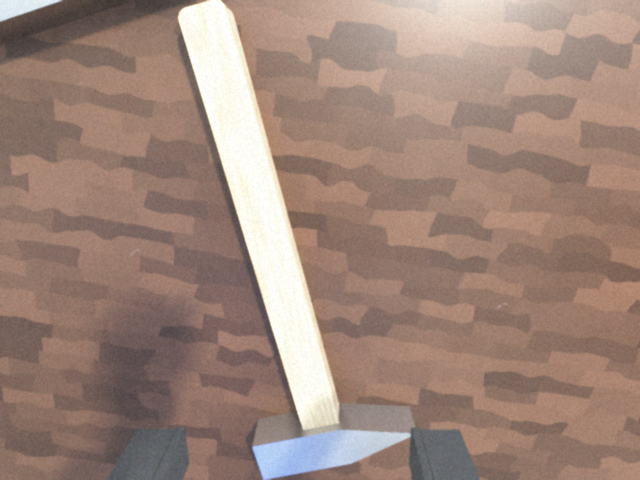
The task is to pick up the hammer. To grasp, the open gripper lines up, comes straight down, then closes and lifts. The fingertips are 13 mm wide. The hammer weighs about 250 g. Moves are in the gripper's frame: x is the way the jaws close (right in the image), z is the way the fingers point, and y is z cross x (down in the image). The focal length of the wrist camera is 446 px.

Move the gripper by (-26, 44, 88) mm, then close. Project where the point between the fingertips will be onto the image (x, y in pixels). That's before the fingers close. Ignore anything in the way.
(260, 390)

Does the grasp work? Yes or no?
No

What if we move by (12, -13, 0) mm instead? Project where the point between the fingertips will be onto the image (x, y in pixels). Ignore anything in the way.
(337, 406)

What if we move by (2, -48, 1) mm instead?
(302, 290)

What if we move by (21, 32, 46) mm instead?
(359, 428)

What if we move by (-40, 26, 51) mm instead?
(212, 408)

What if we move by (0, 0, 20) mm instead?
(302, 401)

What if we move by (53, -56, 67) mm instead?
(437, 208)

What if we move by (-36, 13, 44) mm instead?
(215, 392)
